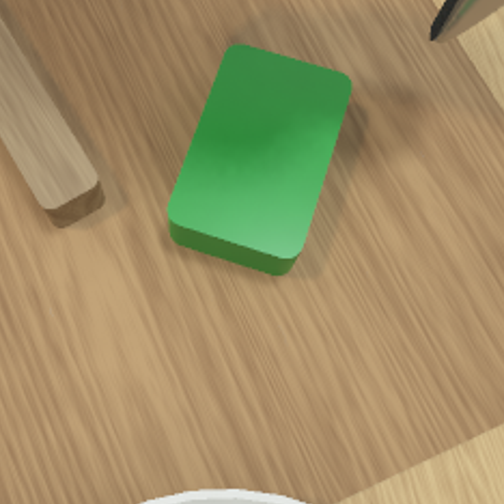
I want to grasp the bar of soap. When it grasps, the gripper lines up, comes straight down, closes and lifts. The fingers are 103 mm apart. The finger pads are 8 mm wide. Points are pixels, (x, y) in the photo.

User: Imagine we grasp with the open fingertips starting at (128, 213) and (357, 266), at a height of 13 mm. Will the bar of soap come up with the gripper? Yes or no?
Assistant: Yes
